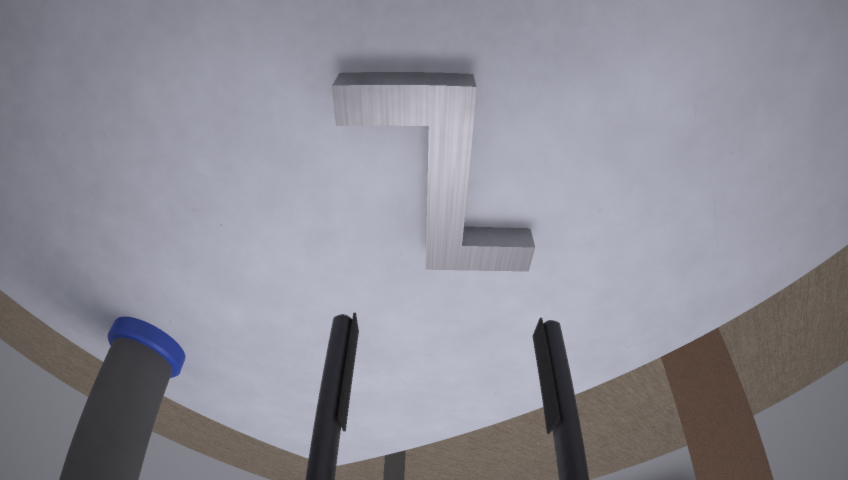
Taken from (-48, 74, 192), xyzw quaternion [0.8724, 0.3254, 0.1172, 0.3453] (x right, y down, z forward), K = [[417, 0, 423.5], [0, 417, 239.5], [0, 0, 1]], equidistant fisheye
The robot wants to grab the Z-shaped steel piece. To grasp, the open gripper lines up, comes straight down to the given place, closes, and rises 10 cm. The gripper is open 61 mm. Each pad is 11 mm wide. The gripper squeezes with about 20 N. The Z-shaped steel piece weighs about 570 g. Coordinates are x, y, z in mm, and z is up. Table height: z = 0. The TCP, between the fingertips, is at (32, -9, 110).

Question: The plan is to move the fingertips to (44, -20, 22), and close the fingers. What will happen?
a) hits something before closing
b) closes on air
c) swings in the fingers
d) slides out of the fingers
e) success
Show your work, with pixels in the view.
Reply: Open fingertips: (388, 201) and (506, 205)
Their height above the table: 22 mm
Way in: clear.
Between the pads: nothing. They close 5 mm short of it.
Answer: b
